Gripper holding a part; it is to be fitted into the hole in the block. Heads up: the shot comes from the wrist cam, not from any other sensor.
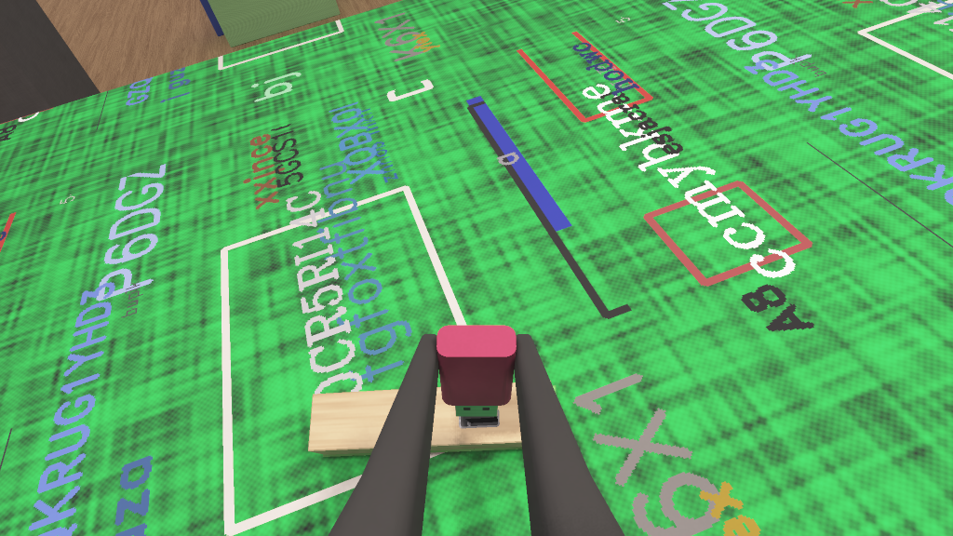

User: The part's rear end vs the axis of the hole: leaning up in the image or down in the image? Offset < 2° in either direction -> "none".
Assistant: Up

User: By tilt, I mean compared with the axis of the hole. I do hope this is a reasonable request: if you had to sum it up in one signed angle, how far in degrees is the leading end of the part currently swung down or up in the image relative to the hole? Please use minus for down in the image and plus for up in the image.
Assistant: -15°

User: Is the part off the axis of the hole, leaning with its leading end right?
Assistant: No

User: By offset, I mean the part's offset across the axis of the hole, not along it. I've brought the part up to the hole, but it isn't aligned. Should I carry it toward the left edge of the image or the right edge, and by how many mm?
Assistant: The left edge, 3.1 mm

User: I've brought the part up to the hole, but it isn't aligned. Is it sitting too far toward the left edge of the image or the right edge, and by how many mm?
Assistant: The right edge, 3.1 mm

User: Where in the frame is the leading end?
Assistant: (476, 409)

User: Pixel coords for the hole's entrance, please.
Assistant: (479, 418)

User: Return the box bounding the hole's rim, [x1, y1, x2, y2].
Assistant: [460, 410, 497, 426]

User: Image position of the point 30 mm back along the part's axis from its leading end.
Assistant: (476, 360)

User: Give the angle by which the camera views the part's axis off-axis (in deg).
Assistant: 23°

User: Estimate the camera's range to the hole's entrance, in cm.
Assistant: 19.9 cm

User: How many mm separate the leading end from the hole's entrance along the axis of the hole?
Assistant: Can't tell exactly from nearly end-on: roughly 4 to 25 mm. A side view would settle it.

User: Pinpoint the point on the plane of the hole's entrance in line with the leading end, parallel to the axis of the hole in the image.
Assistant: (488, 420)

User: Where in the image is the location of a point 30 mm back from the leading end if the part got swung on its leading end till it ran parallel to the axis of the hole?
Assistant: (455, 390)

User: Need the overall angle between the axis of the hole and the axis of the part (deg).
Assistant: 18°
